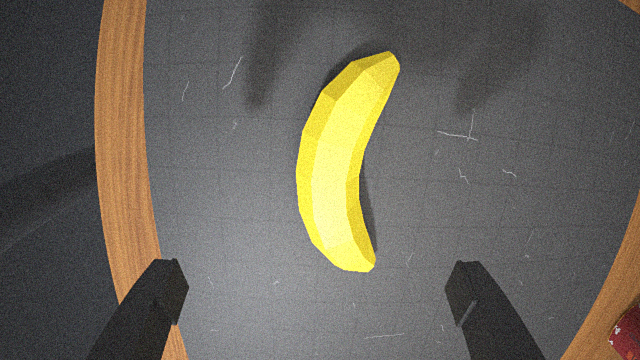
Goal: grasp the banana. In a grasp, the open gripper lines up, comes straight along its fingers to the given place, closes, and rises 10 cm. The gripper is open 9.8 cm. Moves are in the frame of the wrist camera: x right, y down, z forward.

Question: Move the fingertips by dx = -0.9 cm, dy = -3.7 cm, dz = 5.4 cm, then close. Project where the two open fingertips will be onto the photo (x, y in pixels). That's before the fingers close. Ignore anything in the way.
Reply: (207, 174) and (394, 176)

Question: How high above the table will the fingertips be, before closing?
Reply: 1.4 cm

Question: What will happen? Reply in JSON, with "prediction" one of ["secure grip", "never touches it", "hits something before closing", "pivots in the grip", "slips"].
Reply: {"prediction": "secure grip"}

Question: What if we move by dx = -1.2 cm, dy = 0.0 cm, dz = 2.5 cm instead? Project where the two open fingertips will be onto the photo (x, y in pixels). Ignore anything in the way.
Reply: (182, 255) and (401, 260)

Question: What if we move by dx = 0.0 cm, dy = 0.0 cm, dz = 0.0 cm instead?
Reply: (183, 272) and (449, 274)

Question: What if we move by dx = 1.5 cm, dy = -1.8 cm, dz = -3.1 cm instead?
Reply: (182, 245) and (539, 240)
